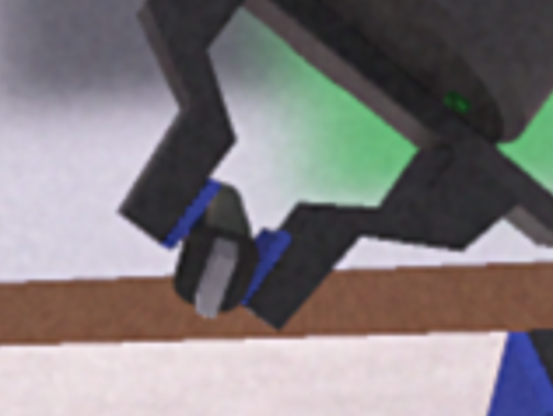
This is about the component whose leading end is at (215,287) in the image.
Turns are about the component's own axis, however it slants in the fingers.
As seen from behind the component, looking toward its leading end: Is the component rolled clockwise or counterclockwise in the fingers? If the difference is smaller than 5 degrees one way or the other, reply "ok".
Clockwise
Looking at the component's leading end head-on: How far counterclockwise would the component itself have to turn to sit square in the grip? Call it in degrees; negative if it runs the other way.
-20
